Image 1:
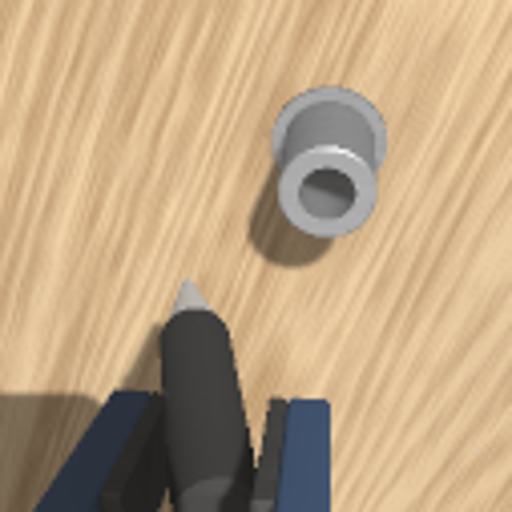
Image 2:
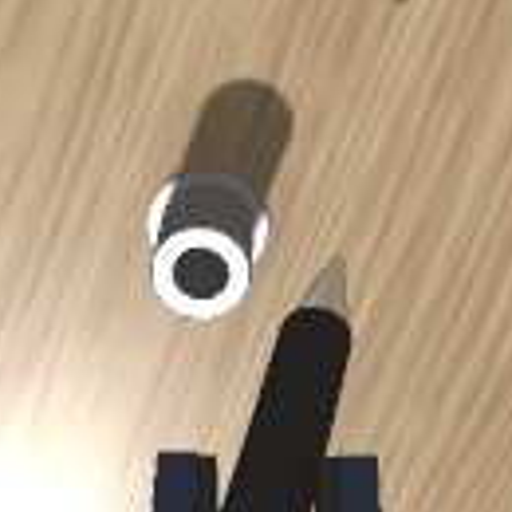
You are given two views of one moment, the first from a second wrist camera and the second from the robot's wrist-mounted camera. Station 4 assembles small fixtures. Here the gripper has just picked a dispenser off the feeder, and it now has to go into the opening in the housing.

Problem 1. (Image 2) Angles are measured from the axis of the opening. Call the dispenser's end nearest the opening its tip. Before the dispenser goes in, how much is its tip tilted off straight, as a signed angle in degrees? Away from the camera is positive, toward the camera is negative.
-8°

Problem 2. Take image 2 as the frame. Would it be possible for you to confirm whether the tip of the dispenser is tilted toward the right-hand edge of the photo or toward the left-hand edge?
It is tilted toward the right-hand edge.

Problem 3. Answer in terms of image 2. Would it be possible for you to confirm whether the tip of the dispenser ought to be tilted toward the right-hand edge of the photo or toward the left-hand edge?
It ought to be tilted toward the left-hand edge.

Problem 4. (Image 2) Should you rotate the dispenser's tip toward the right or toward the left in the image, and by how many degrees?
Toward the left, 10°

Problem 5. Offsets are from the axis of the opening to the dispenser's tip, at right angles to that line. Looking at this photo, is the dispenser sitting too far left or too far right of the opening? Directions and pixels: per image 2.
It's sitting too far right.

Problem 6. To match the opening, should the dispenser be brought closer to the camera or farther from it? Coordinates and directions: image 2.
Farther

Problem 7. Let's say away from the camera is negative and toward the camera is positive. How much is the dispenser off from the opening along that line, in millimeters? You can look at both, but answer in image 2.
+8.4 mm
